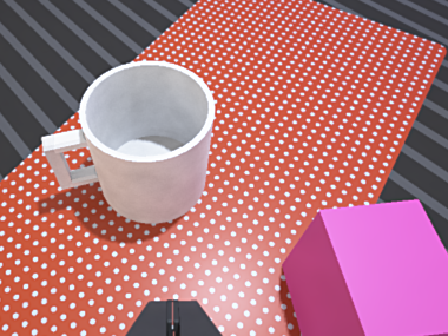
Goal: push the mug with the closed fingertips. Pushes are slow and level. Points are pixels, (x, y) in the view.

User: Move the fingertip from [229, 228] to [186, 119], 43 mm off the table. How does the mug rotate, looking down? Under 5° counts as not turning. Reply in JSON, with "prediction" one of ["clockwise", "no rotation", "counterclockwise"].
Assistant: {"prediction": "counterclockwise"}
